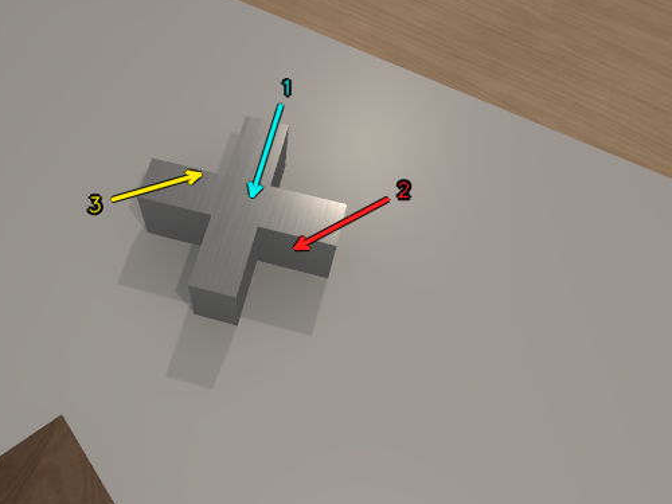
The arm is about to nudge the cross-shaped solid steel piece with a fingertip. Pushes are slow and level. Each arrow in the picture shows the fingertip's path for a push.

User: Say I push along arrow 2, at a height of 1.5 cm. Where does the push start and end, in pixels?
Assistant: From (387, 199) to (295, 247)

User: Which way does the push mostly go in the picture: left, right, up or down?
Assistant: left

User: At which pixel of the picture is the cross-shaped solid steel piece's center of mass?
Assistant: (241, 219)

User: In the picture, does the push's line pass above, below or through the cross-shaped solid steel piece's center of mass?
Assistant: Below it

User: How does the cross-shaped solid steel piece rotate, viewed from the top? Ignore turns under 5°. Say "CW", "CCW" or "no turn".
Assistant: CW
